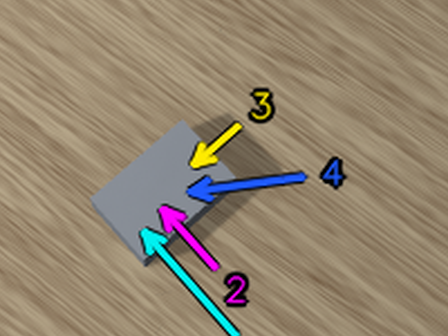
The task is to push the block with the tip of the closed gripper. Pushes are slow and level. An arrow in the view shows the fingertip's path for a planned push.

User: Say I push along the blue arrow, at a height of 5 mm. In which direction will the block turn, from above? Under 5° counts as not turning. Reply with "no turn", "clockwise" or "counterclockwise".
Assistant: no turn

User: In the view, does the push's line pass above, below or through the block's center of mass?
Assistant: Through it

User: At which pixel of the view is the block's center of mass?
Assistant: (163, 193)

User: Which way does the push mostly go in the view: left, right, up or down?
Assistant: left

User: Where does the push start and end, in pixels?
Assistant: From (302, 177) to (191, 191)
